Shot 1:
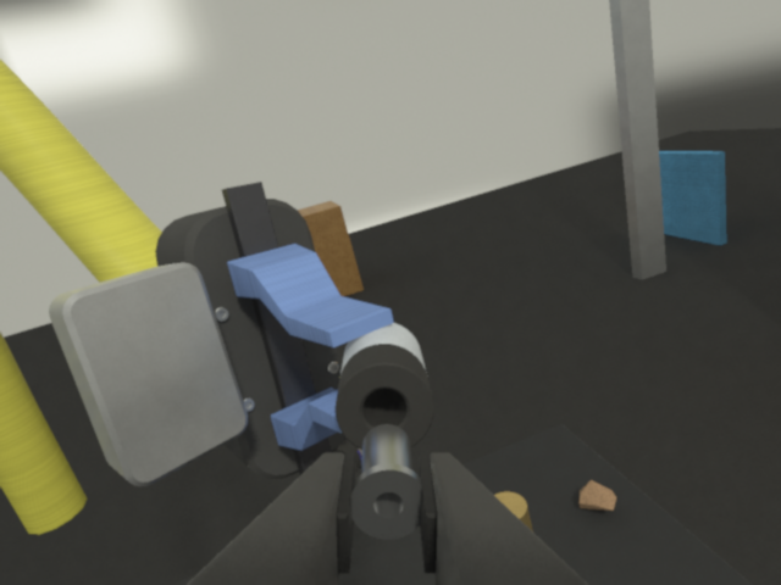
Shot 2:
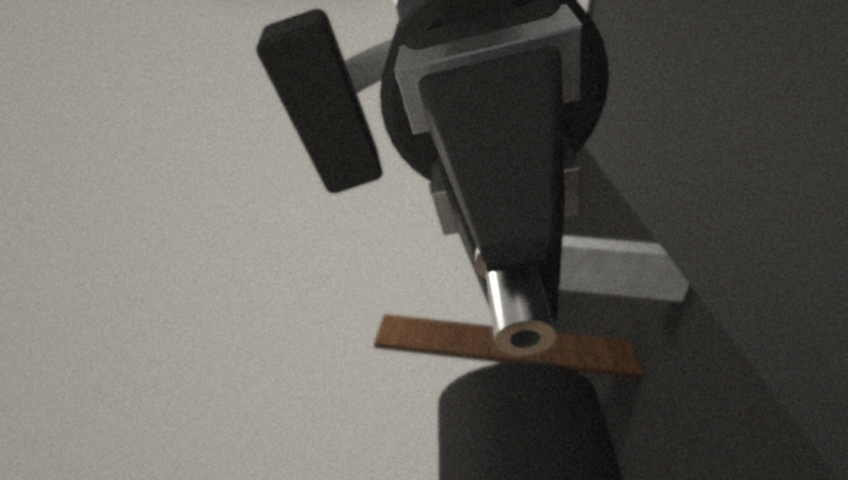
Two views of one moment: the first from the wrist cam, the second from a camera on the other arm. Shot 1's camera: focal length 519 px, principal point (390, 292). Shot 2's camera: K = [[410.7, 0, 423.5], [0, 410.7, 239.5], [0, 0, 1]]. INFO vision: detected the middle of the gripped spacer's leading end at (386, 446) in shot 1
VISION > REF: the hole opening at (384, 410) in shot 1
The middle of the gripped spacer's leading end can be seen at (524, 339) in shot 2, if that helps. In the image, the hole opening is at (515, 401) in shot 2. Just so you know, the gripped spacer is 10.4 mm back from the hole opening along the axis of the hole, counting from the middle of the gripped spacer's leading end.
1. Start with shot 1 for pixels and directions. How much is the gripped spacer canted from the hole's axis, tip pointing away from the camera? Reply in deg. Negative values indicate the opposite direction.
-0.1
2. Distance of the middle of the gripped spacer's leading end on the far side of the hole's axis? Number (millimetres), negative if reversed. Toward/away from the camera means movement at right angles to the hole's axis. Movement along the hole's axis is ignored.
3.1
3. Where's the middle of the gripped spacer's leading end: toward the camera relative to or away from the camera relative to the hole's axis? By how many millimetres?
Away, 3.1 mm
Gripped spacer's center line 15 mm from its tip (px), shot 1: (388, 488)
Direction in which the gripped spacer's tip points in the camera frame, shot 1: [-0.03, -0.21, 0.98]
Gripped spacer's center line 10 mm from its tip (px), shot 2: (515, 292)
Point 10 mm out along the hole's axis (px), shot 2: (506, 343)
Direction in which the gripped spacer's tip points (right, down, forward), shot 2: [-0.02, 0.67, -0.74]
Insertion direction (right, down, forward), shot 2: [-0.02, 0.67, -0.75]
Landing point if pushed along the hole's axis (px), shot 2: (536, 399)
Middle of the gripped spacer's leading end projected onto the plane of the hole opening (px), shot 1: (385, 423)
